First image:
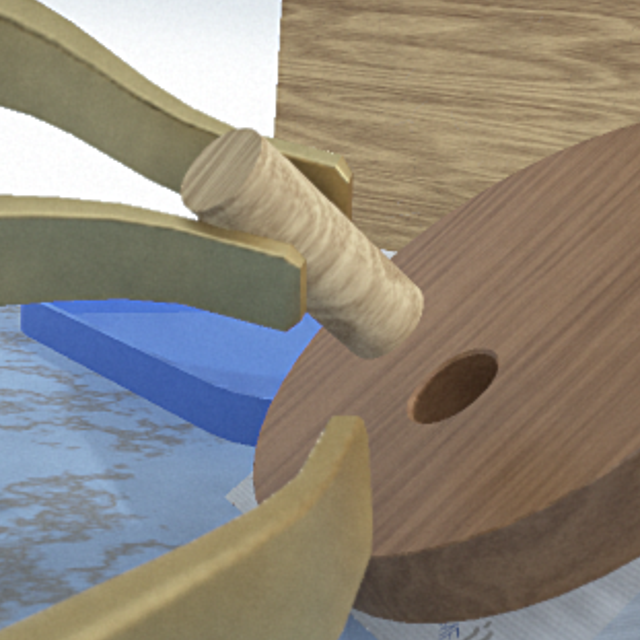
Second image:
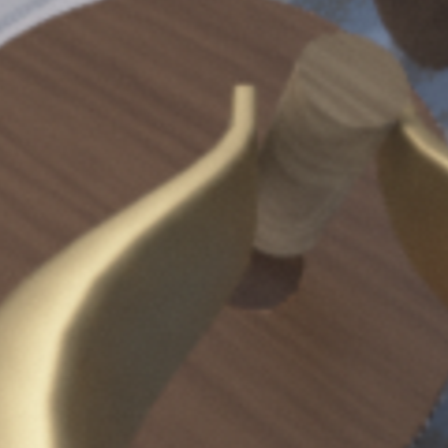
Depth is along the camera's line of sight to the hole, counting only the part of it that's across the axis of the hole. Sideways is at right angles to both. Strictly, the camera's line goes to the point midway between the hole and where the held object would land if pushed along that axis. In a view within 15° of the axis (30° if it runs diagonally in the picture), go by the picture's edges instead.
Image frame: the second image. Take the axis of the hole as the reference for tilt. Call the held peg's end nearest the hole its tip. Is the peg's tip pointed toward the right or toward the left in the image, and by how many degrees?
Toward the left, 16°
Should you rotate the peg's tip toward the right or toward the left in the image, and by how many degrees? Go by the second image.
Toward the right, 16°
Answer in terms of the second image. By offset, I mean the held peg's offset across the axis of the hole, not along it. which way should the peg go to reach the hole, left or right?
left
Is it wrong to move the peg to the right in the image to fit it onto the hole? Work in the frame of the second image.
Yes
